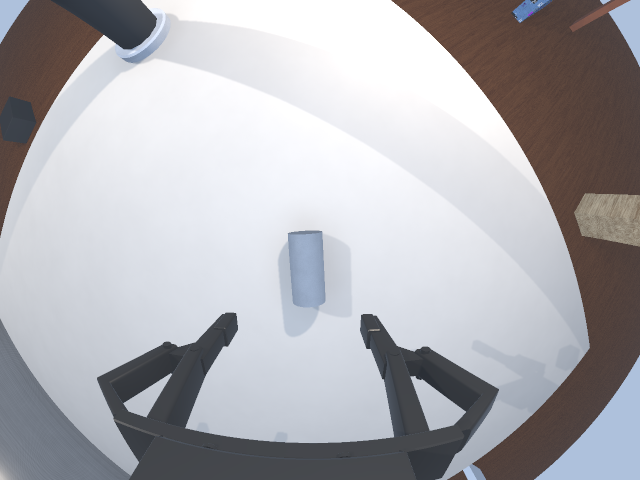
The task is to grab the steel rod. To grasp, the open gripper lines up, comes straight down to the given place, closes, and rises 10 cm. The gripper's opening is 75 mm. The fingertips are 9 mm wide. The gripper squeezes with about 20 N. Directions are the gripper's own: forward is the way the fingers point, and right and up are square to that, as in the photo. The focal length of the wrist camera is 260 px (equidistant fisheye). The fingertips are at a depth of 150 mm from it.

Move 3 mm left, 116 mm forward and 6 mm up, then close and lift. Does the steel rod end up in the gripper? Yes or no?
Yes

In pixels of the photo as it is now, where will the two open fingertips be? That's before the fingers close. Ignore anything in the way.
(266, 268) and (338, 268)

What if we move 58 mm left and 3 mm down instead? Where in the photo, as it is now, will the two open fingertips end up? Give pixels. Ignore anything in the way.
(160, 317) and (265, 326)

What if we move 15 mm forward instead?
(243, 311) and (356, 312)
